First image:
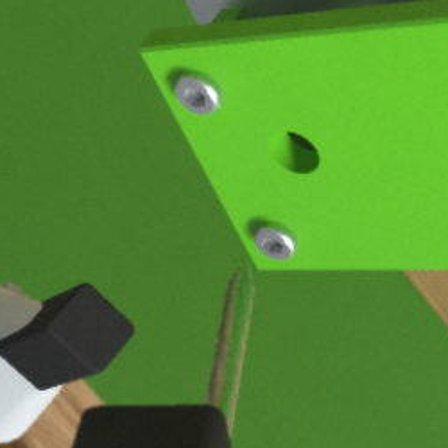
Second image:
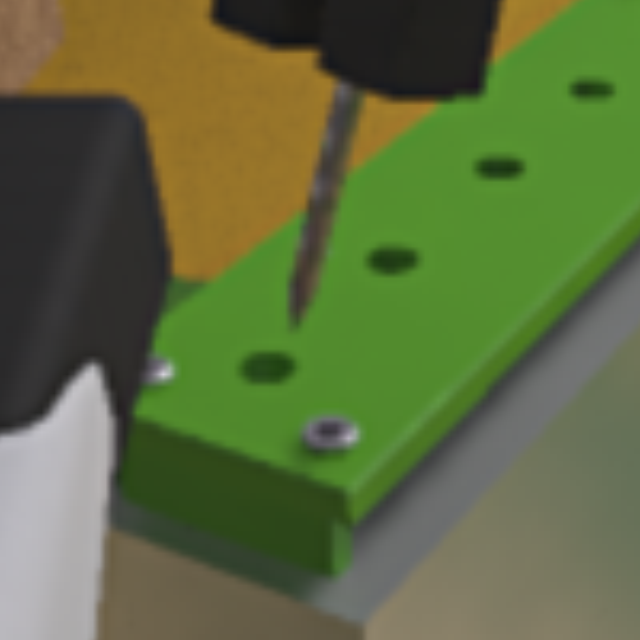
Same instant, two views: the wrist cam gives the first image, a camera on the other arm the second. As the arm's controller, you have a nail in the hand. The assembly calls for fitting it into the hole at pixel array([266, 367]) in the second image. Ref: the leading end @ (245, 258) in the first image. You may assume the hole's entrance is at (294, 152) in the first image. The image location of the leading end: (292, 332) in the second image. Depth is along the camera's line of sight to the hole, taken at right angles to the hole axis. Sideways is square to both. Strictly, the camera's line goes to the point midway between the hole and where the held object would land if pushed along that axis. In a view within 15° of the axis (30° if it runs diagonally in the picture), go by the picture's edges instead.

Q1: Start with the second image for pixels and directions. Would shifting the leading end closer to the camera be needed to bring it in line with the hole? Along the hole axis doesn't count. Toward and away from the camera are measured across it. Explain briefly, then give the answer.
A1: The second image: leading end at (292, 332), hole at (266, 367)
The first image: leading end at (245, 258), hole at (294, 152)
Let g be the gap along the axis, d the offset away from the second image's camera, and s the offset to the right in the second image
s ≈ 2.6 mm
In the second image it looks 2.9 mm out along the axis: 0.84 g + 0.55 d = 2.9
In the first image it looks 11.8 mm out along the axis: 0.75 g - 0.65 d + 0.08 s = 11.8
Solving: g = 8.6 mm, d = -7.9 mm
Answer: no
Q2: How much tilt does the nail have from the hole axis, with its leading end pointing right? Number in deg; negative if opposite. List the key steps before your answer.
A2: Leading end at (292, 332)
20 mm back along its center line: (342, 122)
If it were straight, that would be at (280, 132)
The difference has a component of 63.2 px right
At about 11.67 px/mm, that's 63.2 / 11.67 = 5.4 mm
Its rear end leans asin(5.4 / 20) = 16° that way, so its leading end points left
Answer: -16
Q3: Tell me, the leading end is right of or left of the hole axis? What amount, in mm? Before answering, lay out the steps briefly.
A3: Leading end at (292, 332), hole at (266, 367)
Gap along the axis ≈ 8.7 mm
Pushed straight in, it lands at (298, 412)
Its miss has a component of 28.2 px right
Scale that way ≈ 10.7 px/mm
Offset = 28.2 / 10.7 = 2.6 mm
Answer: right, 2.6 mm
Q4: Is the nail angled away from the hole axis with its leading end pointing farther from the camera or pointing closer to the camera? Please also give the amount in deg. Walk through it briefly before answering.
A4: If it were straight, the nail would be seen about 58° from end-on
It's seen about 68° from end-on
Its rear end leans 68 - 58 = 10° farther from the camera, so its leading end points closer to the camera
Answer: closer, 10°
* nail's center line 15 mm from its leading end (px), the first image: (225, 378)
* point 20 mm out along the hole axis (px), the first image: (205, 291)
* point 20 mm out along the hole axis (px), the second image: (253, 181)
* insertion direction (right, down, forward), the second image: [-0.04, 0.88, 0.46]
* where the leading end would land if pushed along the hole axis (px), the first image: (280, 202)
